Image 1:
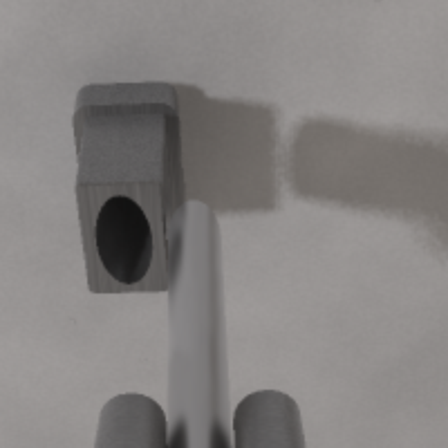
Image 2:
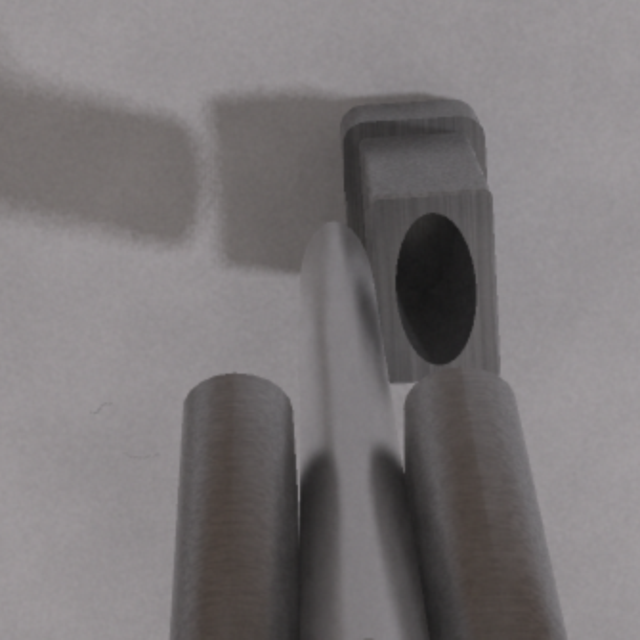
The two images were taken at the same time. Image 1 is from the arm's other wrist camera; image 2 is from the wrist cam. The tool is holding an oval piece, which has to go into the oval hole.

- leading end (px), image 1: (194, 241)
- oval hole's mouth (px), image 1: (124, 241)
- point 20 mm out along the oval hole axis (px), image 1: (117, 330)
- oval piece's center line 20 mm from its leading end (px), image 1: (197, 339)
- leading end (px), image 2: (337, 298)
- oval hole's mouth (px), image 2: (436, 289)
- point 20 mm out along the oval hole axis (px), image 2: (460, 384)
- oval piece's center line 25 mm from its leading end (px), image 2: (345, 402)
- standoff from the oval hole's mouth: 0.8 mm
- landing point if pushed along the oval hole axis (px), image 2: (336, 295)
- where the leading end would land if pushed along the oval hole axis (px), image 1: (194, 238)

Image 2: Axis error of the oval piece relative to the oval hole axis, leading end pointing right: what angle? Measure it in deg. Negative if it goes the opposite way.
0

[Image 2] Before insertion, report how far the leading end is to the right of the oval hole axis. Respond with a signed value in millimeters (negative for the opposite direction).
-10.5

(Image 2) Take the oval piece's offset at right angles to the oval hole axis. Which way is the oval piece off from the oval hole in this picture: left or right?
left

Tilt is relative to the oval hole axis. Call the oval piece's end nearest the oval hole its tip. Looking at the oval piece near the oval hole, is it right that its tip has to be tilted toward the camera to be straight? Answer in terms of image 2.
Yes

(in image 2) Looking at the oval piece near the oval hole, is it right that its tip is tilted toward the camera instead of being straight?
No
